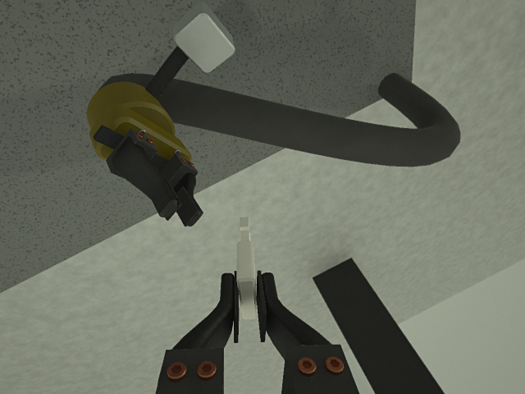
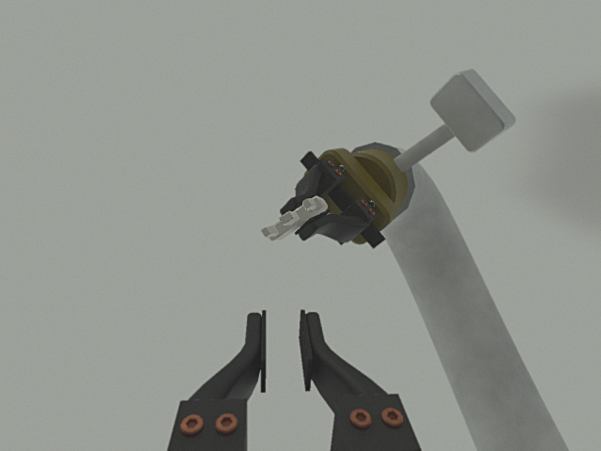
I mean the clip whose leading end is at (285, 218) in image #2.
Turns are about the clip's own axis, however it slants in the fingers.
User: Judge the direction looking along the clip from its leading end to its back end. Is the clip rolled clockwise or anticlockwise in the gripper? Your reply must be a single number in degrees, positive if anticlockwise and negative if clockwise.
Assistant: -6
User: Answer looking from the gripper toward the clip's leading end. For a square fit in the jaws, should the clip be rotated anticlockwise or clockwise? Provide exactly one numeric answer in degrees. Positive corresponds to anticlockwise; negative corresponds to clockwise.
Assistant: -6
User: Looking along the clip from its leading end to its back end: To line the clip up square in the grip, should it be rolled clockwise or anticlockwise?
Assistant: anticlockwise
